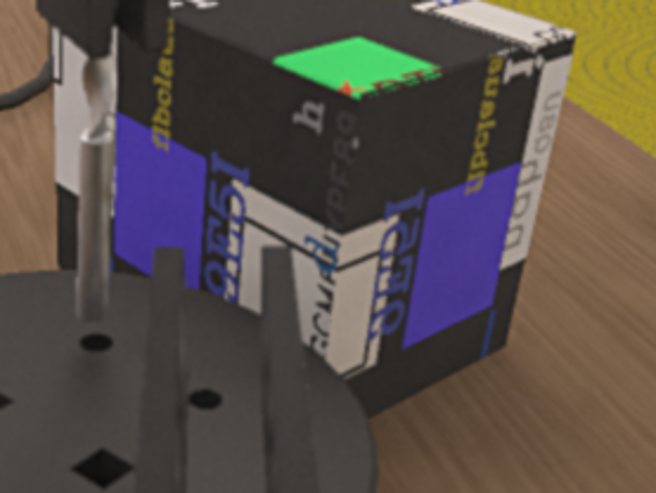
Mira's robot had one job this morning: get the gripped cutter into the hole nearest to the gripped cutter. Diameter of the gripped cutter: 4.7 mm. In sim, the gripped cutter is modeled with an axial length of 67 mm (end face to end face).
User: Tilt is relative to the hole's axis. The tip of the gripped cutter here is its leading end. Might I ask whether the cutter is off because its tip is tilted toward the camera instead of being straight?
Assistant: No
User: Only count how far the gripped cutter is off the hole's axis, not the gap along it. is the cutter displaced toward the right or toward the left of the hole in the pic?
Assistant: toward the left
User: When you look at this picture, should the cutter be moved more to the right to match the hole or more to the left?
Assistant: right
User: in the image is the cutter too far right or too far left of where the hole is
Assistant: too far left
